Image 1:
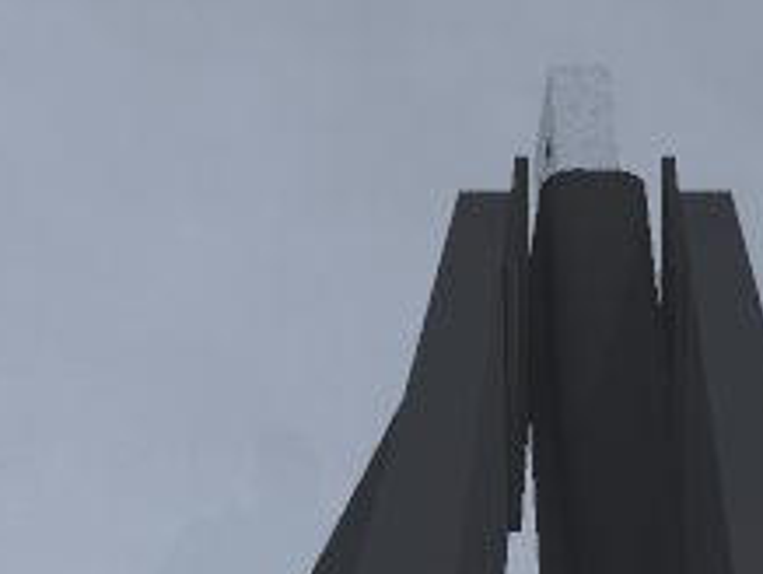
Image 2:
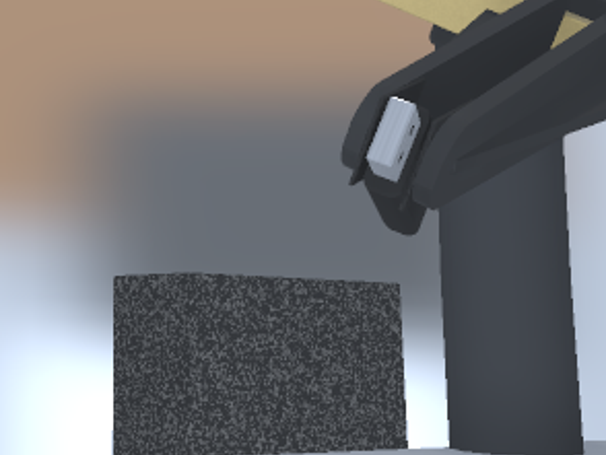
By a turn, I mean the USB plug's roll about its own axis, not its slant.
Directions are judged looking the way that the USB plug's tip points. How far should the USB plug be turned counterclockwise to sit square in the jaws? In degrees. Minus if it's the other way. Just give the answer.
7
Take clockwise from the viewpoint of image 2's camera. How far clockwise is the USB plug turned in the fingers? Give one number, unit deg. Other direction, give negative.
-7
